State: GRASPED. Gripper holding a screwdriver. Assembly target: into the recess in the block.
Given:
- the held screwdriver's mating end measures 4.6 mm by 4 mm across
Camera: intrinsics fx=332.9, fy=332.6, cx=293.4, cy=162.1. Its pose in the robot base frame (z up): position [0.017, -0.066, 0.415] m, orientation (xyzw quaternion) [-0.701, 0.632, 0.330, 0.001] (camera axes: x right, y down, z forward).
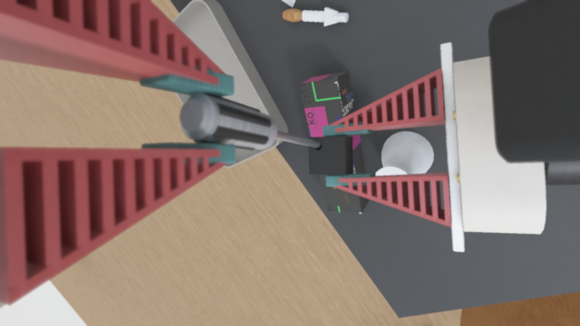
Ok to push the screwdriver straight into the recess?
Not yet. Swing the screwdriver's back end 4 deg down in the image, pivoting on its leading end. Twist it 13 deg clockwise, as seen from its back end. Shift the screwdriver 1.6 mm down in the image and 0.6 mm towards the camera. Then guide it straight in.

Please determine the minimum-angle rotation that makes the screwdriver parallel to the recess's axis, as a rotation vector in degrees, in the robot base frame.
[-1, -4, 1]

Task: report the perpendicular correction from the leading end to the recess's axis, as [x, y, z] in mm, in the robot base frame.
[-1.4, -0.8, 0.6]

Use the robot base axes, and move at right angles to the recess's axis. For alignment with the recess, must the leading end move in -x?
yes

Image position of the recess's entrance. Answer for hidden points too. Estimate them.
x=318, y=146

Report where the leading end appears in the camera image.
x=317, y=144

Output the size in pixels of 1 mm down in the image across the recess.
1.5

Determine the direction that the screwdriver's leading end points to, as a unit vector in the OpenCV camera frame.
[0.45, 0.04, 0.89]

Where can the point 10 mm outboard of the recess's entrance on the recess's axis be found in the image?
x=311, y=146

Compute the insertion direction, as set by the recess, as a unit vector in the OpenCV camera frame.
[0.47, -0.03, 0.88]

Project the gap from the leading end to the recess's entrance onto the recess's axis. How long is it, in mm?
0.3 mm

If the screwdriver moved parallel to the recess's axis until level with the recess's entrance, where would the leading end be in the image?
x=317, y=144
